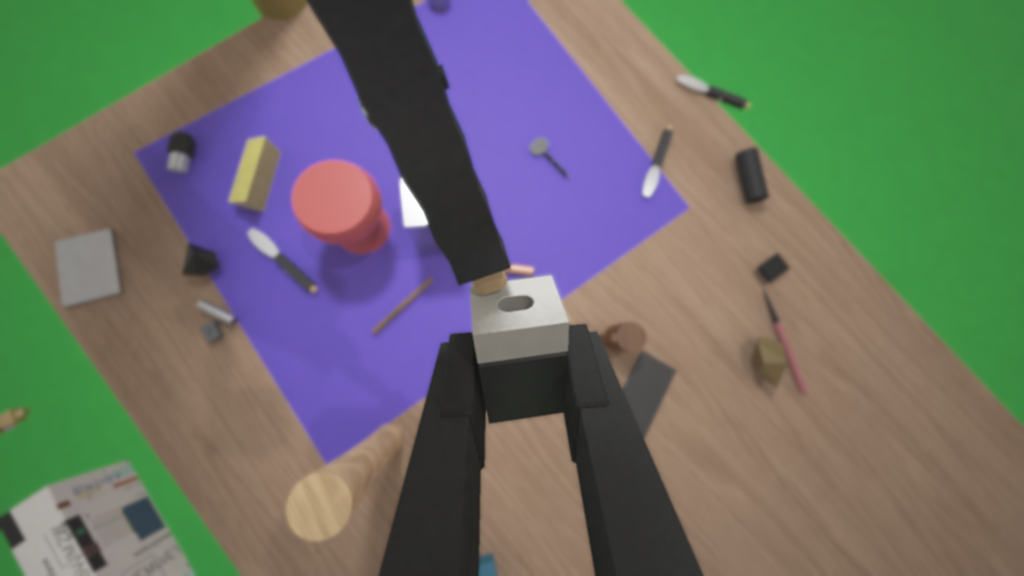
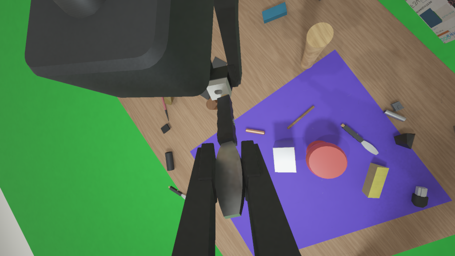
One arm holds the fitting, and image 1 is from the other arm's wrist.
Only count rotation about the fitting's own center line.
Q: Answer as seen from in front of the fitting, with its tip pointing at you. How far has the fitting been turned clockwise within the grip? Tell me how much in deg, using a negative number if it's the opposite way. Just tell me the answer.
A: 17
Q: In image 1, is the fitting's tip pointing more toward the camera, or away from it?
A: Away
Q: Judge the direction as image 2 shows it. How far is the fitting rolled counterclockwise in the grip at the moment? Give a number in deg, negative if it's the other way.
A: 17
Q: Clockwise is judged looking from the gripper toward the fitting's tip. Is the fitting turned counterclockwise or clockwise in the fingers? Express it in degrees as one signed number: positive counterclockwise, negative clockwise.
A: 17
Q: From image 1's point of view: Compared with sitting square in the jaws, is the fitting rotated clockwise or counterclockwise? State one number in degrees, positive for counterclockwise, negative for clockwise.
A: 17
